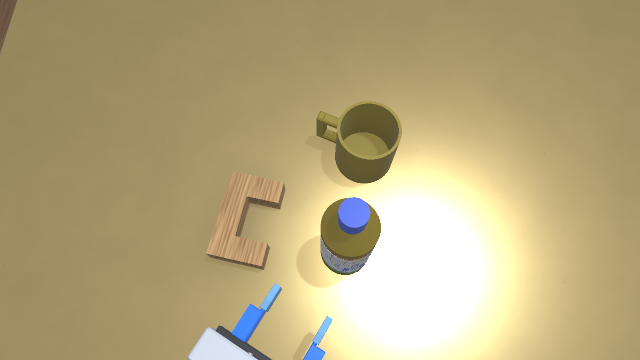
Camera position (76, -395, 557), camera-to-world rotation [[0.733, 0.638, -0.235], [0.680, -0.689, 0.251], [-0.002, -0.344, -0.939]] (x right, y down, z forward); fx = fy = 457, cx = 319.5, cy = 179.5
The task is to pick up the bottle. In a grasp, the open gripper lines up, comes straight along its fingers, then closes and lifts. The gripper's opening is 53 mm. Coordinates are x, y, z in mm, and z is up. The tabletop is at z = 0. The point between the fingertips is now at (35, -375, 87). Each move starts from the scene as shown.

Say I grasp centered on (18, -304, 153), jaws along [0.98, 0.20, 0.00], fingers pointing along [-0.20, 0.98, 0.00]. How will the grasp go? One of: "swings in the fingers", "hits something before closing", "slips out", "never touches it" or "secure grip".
slips out

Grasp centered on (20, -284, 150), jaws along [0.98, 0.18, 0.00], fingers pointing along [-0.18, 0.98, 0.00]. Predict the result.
It's held firmly, and lifts cleanly.

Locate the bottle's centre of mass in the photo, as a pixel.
(348, 237)
